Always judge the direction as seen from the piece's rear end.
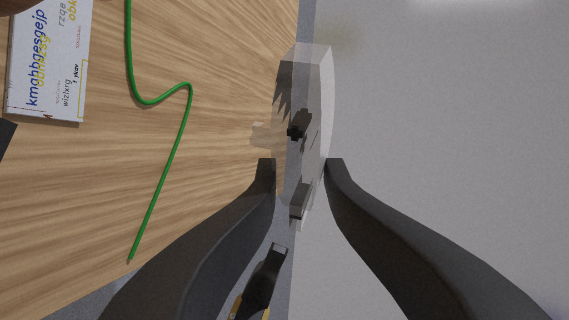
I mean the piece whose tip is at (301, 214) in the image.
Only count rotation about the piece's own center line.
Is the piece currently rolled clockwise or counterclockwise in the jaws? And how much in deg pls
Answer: clockwise, 18°

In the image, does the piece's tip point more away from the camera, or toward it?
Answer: away
